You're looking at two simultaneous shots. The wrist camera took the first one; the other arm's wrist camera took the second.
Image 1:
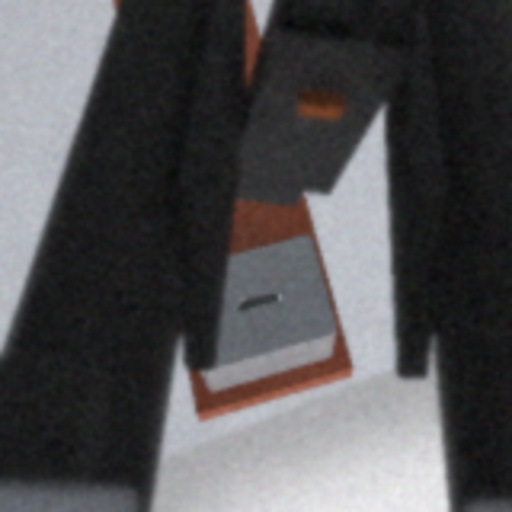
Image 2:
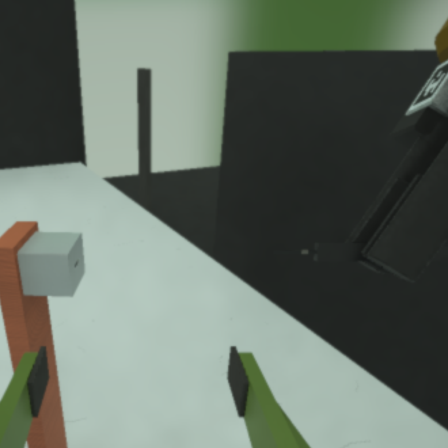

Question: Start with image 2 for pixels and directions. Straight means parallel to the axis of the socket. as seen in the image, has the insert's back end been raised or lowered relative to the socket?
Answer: it's been raised.

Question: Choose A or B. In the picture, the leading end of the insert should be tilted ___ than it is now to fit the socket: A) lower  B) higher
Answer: B

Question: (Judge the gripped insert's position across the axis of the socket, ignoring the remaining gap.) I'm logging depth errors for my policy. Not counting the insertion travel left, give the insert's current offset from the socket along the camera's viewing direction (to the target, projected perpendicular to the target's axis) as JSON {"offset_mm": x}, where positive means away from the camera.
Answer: {"offset_mm": -3.2}

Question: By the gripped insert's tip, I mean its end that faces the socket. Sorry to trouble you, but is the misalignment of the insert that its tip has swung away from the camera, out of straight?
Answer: Yes

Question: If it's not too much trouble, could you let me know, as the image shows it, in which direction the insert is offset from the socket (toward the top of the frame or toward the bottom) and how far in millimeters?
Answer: Toward the top of the frame, 5.6 mm

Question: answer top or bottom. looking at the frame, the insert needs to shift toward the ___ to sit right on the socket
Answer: bottom

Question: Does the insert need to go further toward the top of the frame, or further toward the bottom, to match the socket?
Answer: Further toward the bottom
